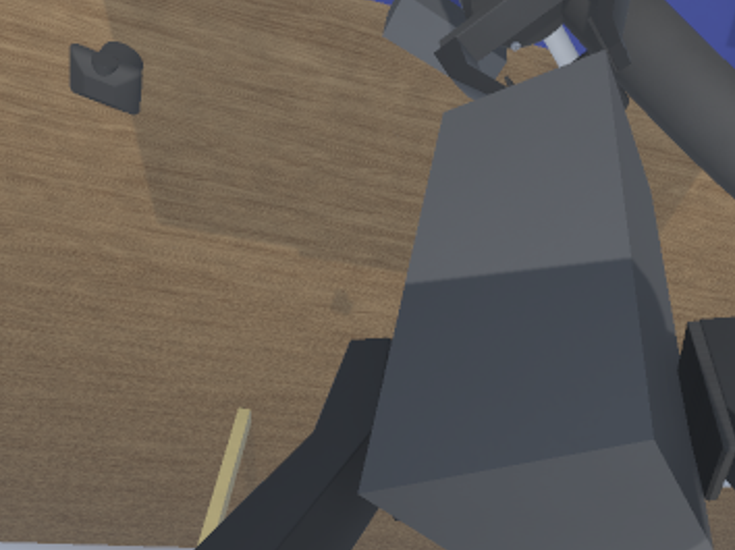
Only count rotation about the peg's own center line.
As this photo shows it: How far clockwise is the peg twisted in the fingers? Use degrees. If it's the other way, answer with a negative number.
-20.0
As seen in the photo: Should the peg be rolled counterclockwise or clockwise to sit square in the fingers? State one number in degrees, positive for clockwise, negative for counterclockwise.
20.0
